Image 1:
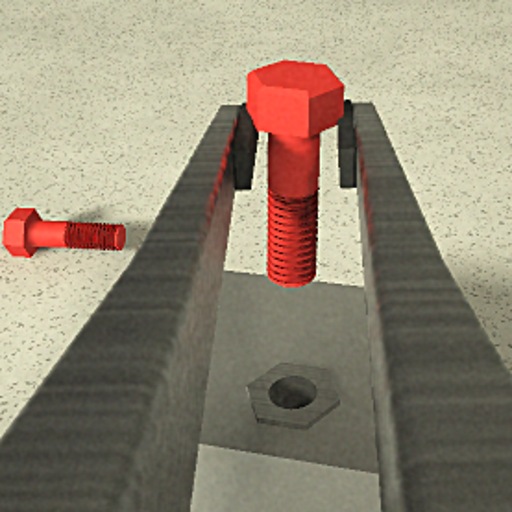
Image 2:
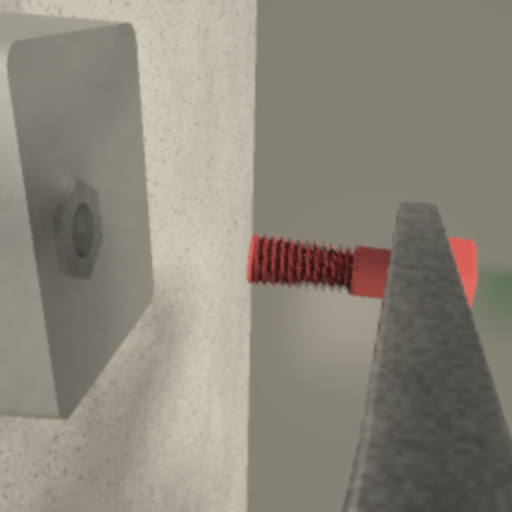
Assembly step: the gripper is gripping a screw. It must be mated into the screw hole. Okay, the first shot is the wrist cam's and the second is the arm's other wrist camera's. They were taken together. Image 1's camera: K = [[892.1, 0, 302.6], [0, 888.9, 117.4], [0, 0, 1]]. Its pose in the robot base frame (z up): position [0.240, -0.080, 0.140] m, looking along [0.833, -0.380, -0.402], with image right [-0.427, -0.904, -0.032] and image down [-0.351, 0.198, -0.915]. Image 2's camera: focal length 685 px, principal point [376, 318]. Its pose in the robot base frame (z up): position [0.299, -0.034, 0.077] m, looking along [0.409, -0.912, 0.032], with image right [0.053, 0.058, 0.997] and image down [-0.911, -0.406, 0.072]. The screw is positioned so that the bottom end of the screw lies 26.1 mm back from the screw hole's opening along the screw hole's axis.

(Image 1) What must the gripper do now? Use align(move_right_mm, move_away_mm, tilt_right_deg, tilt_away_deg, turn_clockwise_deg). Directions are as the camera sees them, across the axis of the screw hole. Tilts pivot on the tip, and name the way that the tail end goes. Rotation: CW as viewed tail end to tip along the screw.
align(-0.7, 3.0, -3, 0, 0)
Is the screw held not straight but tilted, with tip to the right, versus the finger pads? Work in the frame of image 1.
No
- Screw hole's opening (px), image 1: [292, 392]
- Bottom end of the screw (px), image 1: [291, 274]
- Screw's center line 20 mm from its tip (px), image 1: [293, 160]
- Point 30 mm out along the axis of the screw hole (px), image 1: [285, 243]
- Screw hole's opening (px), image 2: [83, 230]
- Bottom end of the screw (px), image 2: [250, 258]
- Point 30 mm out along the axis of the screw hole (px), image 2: [278, 245]
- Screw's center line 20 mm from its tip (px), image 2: [381, 273]
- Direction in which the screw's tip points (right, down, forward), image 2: [-0.99, -0.11, -0.06]
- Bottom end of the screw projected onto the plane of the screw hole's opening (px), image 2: [77, 245]
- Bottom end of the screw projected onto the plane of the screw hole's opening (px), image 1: [297, 404]
